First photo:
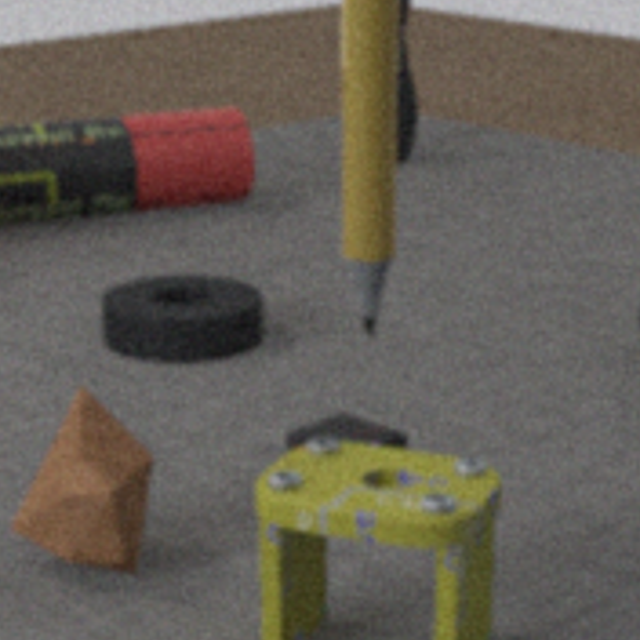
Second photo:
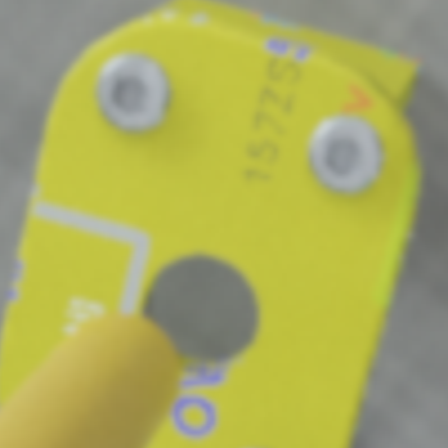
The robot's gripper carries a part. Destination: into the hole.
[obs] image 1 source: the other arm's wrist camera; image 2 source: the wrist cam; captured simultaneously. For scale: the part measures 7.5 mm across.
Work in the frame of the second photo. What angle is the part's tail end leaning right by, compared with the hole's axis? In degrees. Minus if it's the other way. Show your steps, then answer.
Leading end at [152, 334]
20 mm back along its center line: [94, 407]
If it were straight, that would be at [94, 407]
The difference has a component of 0.0 px right
At about 17.54 px/mm, that's 0.0 / 17.54 = 0.0 mm
Its tail end leans asin(0.0 / 20) = 0° that way
Answer: 0

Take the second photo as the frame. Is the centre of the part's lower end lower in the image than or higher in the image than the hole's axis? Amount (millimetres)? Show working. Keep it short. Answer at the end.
Leading end at [152, 334], hole at [200, 315]
Gap along the axis ≈ 22.2 mm
Pushed straight in, it lands at [203, 270]
Its miss has a component of 45.0 px up in the image
Scale that way ≈ 14.41 px/mm
Offset = 45.0 / 14.41 = 3.1 mm
Answer: 3.1 mm higher

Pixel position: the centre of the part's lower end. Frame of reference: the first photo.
[369, 335]

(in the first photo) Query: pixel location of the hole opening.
[389, 479]

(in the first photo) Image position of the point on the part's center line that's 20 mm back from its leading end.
[369, 198]

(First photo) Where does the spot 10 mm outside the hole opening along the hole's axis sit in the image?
[390, 416]

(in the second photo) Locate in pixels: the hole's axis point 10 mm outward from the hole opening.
[178, 344]

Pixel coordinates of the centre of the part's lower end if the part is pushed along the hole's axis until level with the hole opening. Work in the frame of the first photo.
[369, 477]
